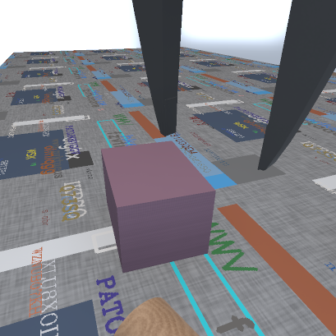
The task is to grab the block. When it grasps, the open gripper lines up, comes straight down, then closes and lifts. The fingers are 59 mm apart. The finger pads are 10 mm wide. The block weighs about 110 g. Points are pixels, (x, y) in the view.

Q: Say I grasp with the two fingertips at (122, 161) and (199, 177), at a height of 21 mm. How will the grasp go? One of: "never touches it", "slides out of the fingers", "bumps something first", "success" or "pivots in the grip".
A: slides out of the fingers
